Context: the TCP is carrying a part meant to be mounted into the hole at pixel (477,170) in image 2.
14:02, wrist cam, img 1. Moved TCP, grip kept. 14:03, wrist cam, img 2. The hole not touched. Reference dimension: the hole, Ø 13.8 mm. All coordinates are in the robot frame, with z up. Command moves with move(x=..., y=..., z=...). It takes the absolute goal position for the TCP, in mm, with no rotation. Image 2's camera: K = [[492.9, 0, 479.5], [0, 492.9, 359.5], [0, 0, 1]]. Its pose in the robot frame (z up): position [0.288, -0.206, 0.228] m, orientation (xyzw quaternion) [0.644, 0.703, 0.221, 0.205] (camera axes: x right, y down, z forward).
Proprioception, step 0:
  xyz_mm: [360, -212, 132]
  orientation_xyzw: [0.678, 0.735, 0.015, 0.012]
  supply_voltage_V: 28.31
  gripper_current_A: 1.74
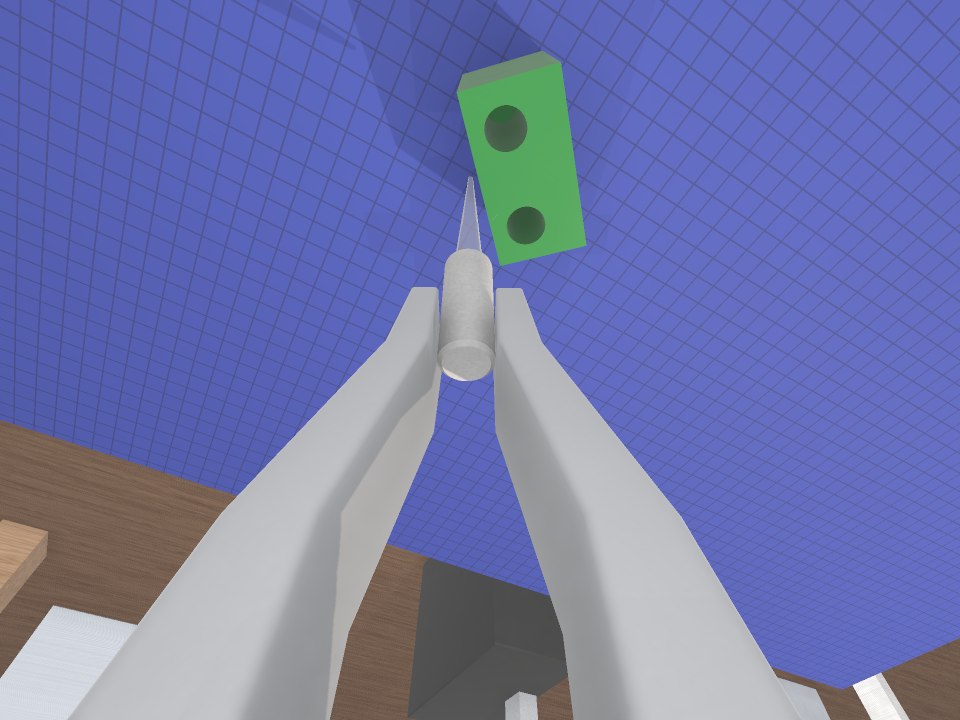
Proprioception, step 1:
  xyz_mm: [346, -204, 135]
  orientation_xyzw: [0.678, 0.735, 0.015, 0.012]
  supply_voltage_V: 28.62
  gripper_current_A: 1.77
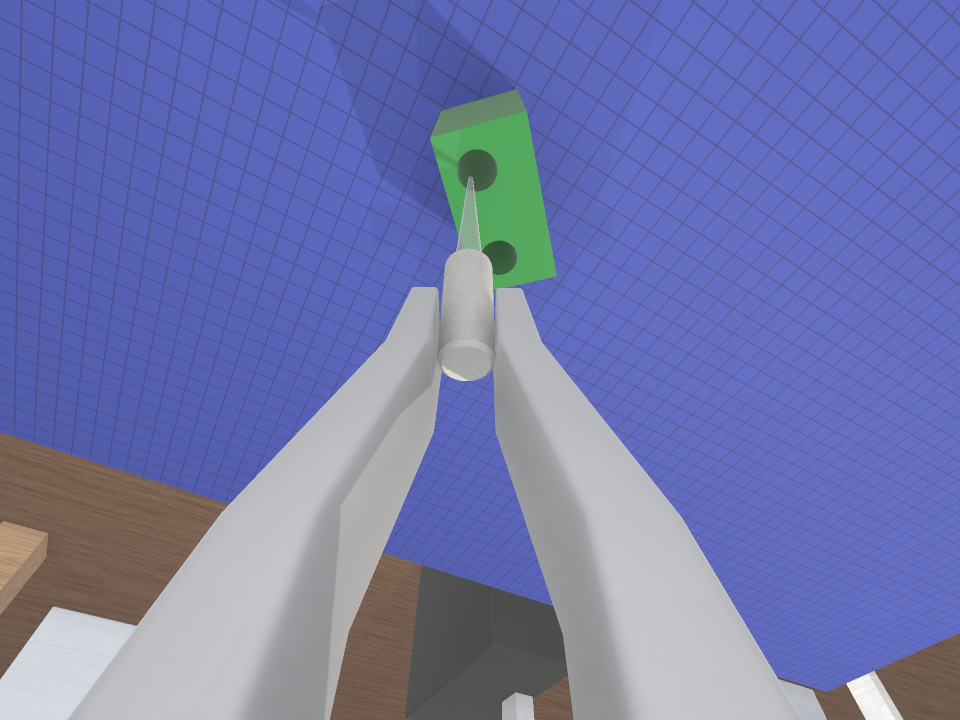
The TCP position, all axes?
[346, -204, 135]
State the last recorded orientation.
[0.678, 0.735, 0.015, 0.012]
